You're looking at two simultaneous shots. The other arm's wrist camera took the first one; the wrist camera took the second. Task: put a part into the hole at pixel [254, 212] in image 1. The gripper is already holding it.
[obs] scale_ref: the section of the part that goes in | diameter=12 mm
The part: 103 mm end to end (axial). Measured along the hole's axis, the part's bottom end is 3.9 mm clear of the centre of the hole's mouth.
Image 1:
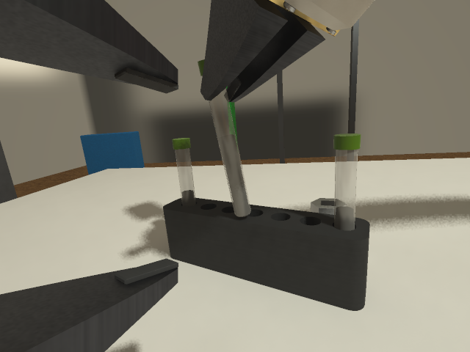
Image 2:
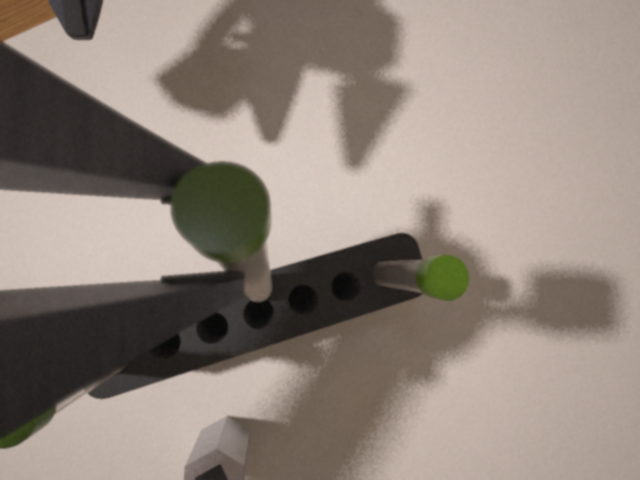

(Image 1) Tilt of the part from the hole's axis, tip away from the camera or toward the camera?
away
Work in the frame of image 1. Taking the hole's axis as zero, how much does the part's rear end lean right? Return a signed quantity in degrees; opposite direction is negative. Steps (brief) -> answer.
Tip at [243, 213]
50 mm back along its center line: [228, 146]
If it were straight, that would be at [238, 143]
The difference has a component of 9.1 px left
At about 1.51 px/mm, that's 9.1 / 1.51 = 6.0 mm
Its rear end leans asin(6.0 / 50) = 7° that way, so its tip points right
So: -7
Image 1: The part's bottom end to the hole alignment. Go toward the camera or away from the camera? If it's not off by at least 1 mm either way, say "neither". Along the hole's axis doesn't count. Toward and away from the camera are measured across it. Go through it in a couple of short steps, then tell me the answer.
Tip at [243, 213], hole at [254, 212]
Gap along the axis ≈ 3.9 mm
Pushed straight in, it lands at [243, 218]
Its miss has a component of 4.5 px toward the camera
Scale that way ≈ 0.54 px/mm
Offset = 4.5 / 0.54 = 8.3 mm
So: away
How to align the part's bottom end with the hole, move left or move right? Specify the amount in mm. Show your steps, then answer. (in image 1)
Tip at [243, 213], hole at [254, 212]
Gap along the axis ≈ 3.9 mm
Pushed straight in, it lands at [243, 218]
Its miss has a component of 10.9 px left
Scale that way ≈ 1.35 px/mm
Offset = 10.9 / 1.35 = 8.1 mm
So: 8.1 mm right
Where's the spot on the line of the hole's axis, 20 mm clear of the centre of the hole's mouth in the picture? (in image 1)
[252, 187]
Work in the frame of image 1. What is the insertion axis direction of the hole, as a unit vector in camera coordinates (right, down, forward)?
[0.08, 0.97, 0.24]
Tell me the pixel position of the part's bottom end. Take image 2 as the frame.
[258, 288]
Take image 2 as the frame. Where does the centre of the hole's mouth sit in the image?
[258, 313]
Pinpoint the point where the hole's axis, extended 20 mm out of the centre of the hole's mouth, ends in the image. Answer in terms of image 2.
[256, 320]
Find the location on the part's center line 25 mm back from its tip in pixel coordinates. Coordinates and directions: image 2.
[255, 280]
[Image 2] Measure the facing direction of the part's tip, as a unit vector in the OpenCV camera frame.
[-0.12, 0.26, 0.96]
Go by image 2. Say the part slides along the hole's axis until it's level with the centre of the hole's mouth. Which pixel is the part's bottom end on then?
[259, 287]
